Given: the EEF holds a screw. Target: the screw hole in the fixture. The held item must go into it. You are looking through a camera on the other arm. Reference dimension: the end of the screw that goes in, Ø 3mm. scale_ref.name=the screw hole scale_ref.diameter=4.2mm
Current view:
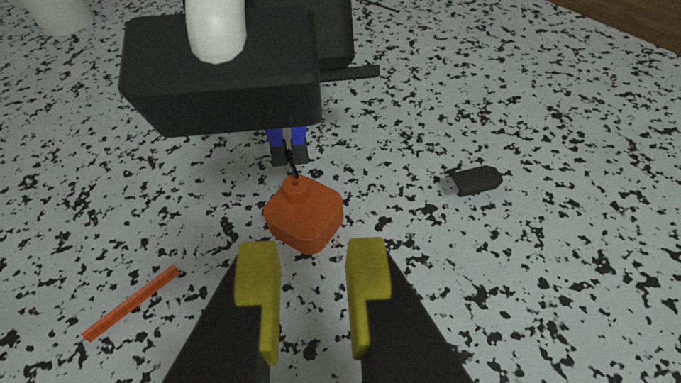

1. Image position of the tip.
(296, 177)
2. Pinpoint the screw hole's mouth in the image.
(295, 183)
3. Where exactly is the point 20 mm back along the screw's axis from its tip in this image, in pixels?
(289, 156)
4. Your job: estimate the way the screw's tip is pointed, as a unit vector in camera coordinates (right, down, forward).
[0.14, 0.58, 0.80]
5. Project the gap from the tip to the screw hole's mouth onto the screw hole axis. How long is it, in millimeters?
7 mm
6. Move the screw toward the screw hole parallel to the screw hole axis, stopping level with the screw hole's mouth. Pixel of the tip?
(298, 184)
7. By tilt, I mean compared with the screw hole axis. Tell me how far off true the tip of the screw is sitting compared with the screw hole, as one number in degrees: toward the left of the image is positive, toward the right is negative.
-4.9°
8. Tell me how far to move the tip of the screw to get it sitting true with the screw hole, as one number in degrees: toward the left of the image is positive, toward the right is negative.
4.9°
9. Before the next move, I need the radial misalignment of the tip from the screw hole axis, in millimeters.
2 mm
